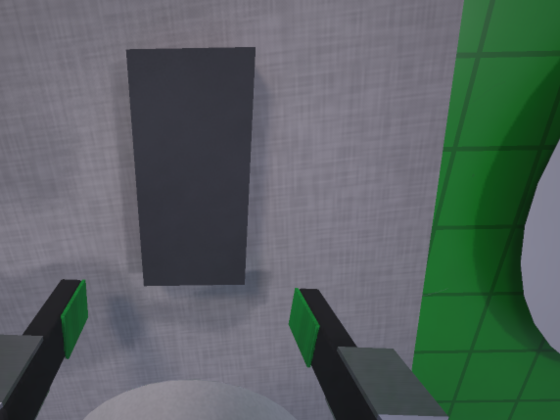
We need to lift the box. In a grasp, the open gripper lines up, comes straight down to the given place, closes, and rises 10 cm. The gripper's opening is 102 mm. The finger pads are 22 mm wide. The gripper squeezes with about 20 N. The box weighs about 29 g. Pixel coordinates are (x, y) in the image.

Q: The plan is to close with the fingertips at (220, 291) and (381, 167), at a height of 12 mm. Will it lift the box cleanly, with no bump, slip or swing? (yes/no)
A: no
